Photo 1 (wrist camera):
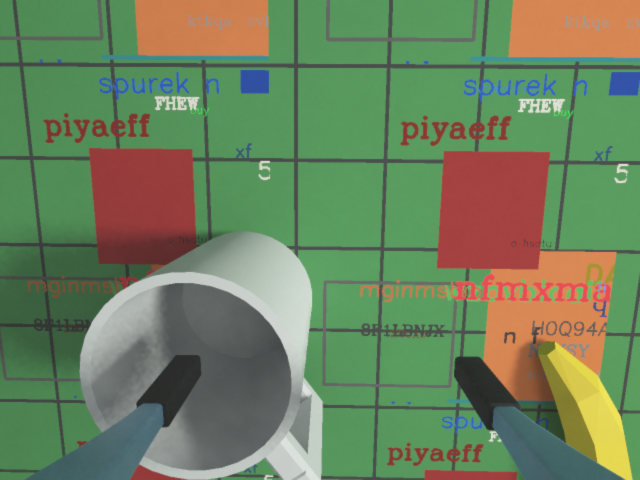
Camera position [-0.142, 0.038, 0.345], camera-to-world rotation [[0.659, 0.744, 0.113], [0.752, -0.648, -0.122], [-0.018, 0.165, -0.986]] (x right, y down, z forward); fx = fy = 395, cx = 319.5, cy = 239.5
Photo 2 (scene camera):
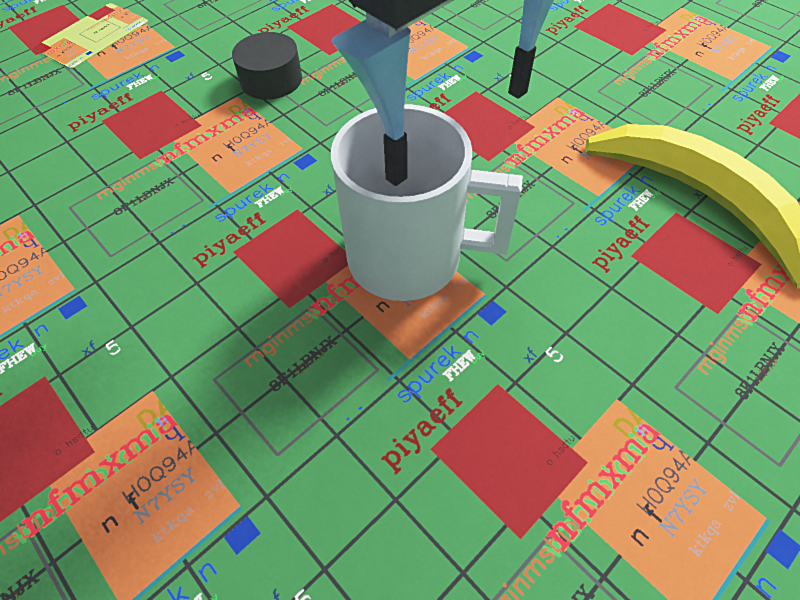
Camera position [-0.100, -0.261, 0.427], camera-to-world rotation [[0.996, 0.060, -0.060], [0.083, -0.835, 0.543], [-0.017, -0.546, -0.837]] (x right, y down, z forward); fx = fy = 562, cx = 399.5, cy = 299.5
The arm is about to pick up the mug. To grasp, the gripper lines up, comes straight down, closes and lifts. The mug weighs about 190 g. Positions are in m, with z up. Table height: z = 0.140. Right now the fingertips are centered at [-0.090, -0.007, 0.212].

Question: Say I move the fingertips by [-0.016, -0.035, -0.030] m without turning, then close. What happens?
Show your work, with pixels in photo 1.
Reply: Open fingertips: [140, 355] and [346, 356]
Their height above the table: 0.043 m
Way in: clear.
The fingers overlap it by 0.044 m from their tips.
Width at the pads: 0.068 m
Once gripped, the pads press on it about 20° from head-on.
Weight: about 190 g
Center of mass: [236, 334], 0.008 m horizontally from the middle of where it's gripped
The pads can hold that.
Answer: It's held firmly, and lifts cleanly.
